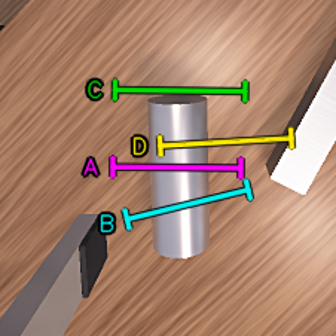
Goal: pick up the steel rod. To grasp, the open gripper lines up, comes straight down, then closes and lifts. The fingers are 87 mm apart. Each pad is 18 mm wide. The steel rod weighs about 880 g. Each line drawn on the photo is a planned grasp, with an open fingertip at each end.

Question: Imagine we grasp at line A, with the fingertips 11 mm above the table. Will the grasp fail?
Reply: No
